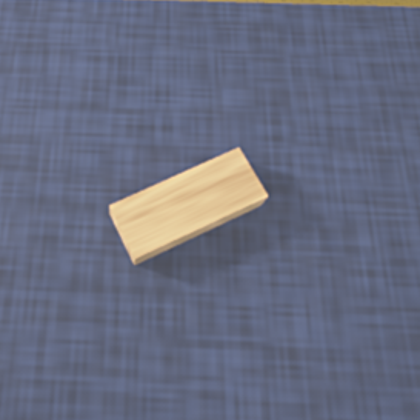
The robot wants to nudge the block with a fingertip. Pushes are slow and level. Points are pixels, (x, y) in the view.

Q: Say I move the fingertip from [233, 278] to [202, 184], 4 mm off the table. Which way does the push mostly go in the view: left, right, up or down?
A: up

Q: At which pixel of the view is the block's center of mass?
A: [187, 205]

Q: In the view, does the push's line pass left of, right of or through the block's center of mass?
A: Right of it

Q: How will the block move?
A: It slides, and turns counterclockwise by about 40° (seen from above).
